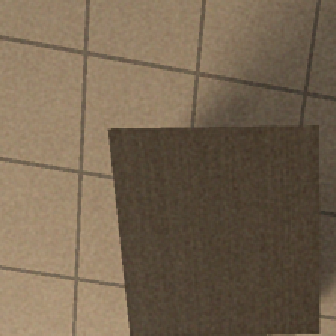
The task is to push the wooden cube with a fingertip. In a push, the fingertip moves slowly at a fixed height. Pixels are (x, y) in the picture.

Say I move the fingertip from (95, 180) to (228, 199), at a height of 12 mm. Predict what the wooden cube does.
It slides, and turns clockwise by about 35° (seen from above).
